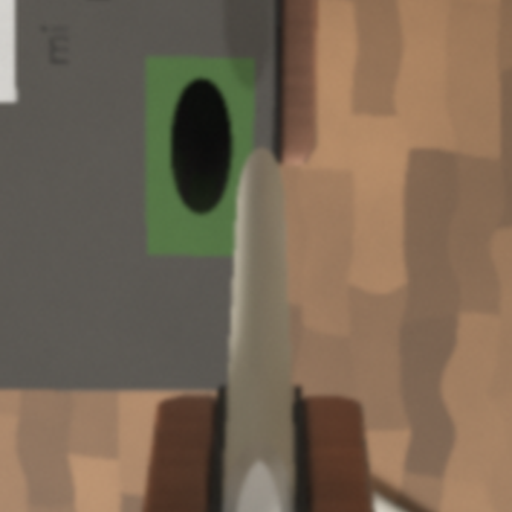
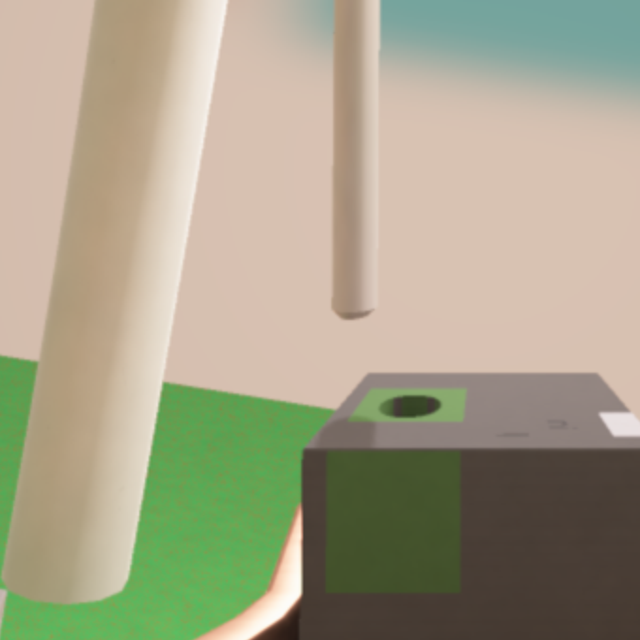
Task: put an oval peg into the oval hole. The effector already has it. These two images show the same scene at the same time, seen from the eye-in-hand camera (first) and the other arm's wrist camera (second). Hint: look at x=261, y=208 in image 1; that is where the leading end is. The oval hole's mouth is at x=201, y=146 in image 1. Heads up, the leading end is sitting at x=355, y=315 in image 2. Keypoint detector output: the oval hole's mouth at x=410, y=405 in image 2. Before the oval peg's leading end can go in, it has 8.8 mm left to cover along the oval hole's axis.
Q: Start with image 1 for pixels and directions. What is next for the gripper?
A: Shift the oval peg 6.2 mm to the left and 2.7 mm nearer to the camera. Then slide it straight in.
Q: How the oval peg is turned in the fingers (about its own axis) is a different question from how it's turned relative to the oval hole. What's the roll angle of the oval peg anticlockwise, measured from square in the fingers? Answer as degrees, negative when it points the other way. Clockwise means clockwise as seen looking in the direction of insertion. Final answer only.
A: 0
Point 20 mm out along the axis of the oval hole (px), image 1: x=191, y=221
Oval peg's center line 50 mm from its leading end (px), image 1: x=259, y=485
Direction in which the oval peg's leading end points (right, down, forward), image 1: [-0.02, -0.14, 0.99]
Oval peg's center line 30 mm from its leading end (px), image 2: x=356, y=29
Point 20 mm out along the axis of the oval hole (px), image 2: x=411, y=206
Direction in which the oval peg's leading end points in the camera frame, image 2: [0.00, 1.00, -0.05]
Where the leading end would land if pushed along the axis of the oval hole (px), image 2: x=354, y=400
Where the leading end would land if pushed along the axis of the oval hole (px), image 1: x=261, y=176
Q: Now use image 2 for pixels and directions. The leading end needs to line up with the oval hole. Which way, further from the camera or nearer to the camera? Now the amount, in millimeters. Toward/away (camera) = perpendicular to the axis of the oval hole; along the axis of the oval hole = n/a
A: Nearer, 3.6 mm
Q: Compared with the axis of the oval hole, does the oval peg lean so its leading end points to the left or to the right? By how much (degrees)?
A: 0 degrees
